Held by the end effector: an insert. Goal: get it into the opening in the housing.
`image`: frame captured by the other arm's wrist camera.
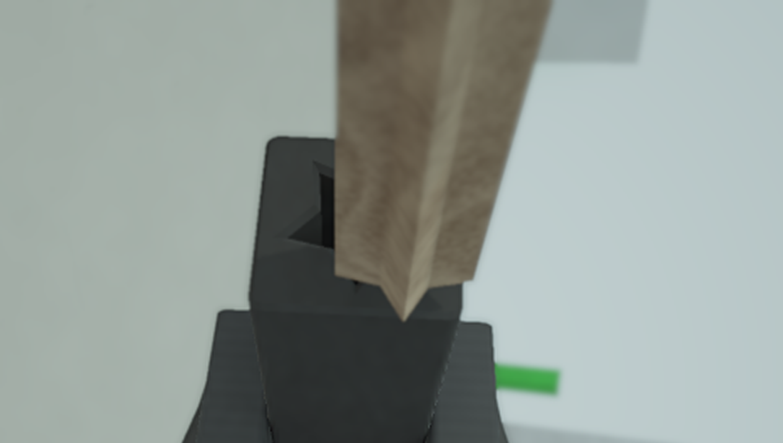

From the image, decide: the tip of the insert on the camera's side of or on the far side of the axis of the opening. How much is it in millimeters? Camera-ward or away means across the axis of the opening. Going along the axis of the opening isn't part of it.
5 mm to the camera's side
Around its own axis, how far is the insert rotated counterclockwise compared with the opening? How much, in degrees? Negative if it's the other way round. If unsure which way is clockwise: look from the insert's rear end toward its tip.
0
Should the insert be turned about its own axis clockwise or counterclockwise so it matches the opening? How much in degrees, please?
0°
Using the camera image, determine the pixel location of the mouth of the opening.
[359, 218]
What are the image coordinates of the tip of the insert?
[404, 259]
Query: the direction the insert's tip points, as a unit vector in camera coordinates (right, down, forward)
[0.02, 0.42, 0.91]
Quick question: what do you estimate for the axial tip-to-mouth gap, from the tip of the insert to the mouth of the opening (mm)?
3
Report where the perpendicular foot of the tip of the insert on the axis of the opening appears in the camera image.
[360, 194]
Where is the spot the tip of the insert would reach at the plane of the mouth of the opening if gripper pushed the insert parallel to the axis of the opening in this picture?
[401, 281]
